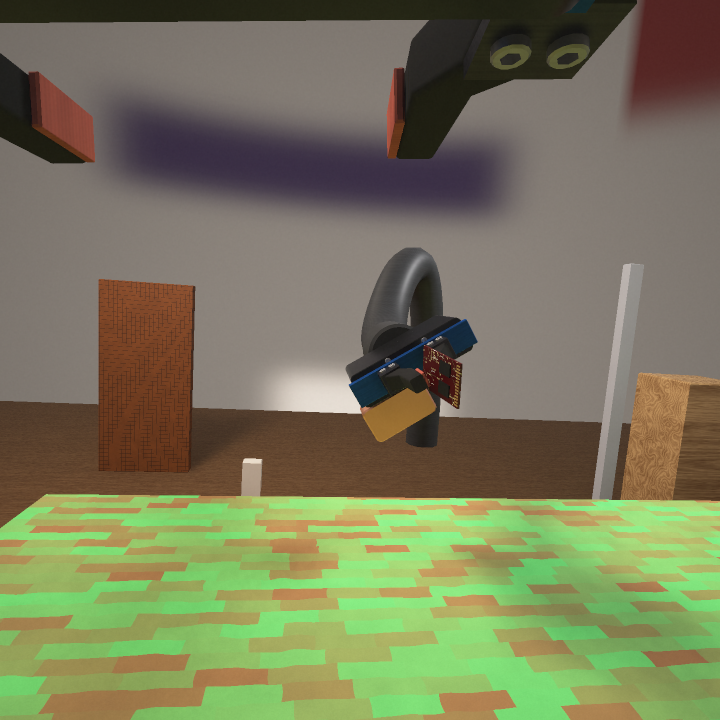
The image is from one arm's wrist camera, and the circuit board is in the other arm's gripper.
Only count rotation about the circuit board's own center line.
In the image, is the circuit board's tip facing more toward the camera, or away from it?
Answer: Toward
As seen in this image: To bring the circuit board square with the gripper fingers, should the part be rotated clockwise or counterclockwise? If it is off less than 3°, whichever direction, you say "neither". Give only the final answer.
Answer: Counterclockwise
